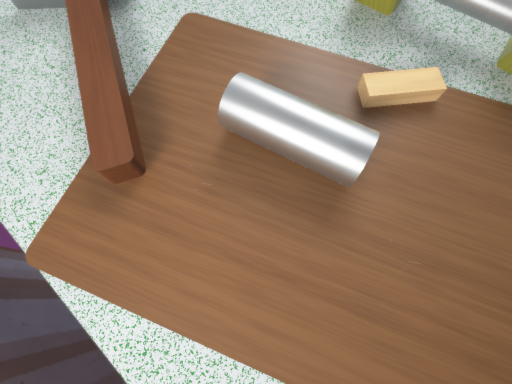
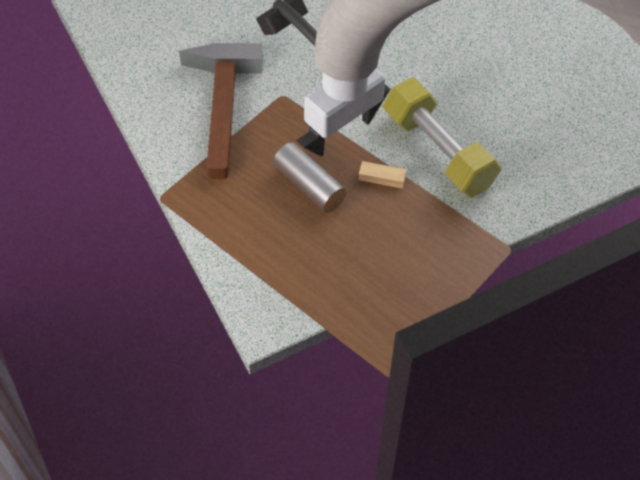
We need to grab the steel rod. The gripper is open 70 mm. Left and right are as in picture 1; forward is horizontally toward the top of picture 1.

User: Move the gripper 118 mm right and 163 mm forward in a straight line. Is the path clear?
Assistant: Yes
